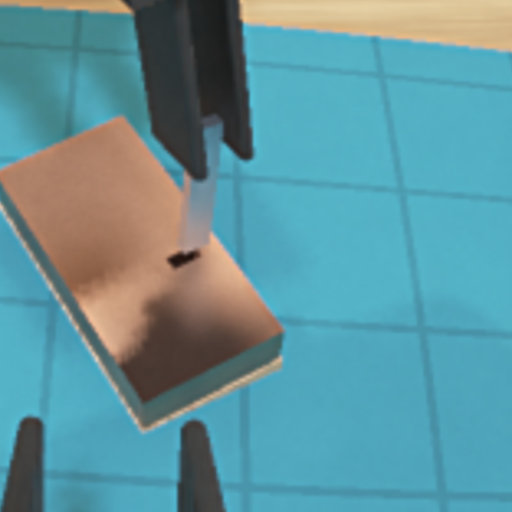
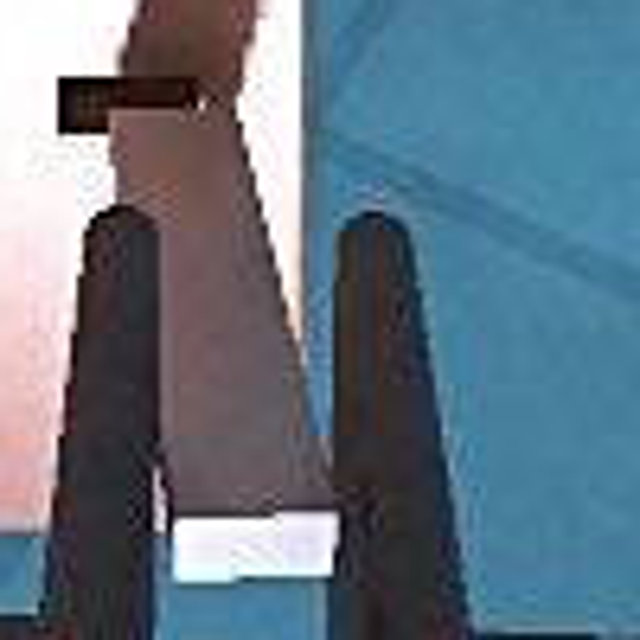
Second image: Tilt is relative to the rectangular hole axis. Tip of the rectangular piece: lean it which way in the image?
Right
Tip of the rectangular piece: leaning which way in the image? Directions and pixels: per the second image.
Left
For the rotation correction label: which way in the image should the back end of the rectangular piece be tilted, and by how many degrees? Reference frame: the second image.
Left, 6°
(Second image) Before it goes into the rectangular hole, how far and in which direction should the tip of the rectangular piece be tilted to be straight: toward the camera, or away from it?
5° toward the camera
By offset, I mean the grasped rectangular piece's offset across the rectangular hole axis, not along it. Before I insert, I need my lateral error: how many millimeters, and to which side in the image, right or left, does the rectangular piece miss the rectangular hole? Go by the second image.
3 mm, right
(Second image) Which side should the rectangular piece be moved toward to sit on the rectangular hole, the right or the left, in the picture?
left
